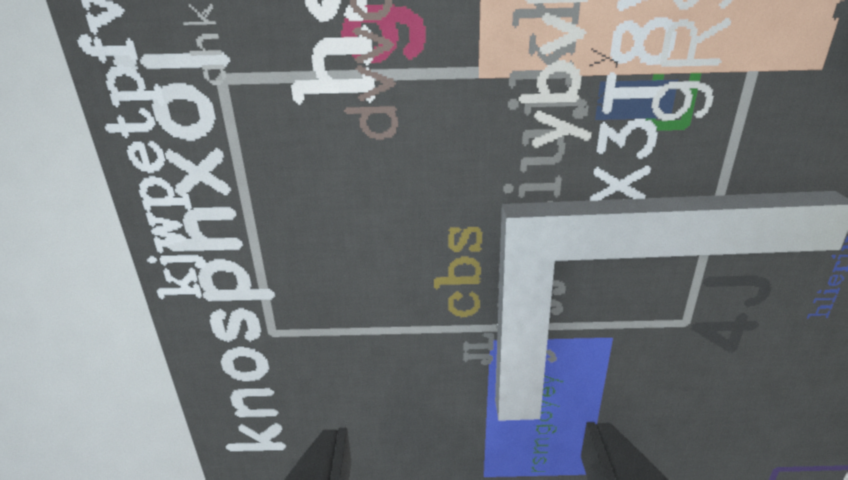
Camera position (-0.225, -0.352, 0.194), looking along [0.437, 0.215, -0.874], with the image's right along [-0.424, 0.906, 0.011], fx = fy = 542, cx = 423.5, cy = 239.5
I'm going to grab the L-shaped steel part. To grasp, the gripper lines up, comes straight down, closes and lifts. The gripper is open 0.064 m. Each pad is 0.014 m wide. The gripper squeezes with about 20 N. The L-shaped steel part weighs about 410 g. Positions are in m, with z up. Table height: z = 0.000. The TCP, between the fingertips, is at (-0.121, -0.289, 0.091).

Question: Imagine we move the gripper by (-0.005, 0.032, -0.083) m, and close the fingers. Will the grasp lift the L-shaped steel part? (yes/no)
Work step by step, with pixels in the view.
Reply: Open fingertips: (447, 295) and (601, 292)
Their height above the table: 0.008 m
Way in: clear.
The fingers overlap it by 0.005 m from their tips.
Width at the pads: 0.019 m
Once gripped, the pads press on it head-on.
Weight: about 410 g
Center of mass: (606, 274), 0.034 m horizontally from the middle of where it's gripped
The pads can hold that.
Answer: yes
